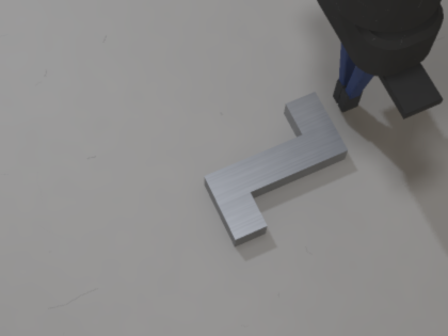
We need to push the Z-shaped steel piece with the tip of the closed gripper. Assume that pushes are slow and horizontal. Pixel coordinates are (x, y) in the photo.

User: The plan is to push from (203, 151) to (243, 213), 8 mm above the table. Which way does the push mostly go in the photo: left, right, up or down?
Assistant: down

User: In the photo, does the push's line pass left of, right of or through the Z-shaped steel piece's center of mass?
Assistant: Left of it

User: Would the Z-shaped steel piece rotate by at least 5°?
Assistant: Yes.
